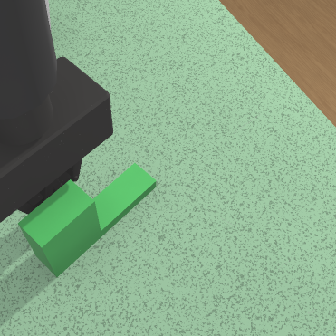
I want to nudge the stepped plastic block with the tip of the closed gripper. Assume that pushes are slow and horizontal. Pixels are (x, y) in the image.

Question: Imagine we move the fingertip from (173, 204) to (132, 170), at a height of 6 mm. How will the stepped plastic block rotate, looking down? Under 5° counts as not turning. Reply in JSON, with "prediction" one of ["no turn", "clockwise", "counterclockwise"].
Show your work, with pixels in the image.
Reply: In the image, it goes mostly left.
The center of mass is at (74, 223). Projected to the push's height, it's at (78, 234).
The push's line passes above the center of mass.
Pushing left, above the center of mass, turns it counterclockwise.
Answer: {"prediction": "counterclockwise"}
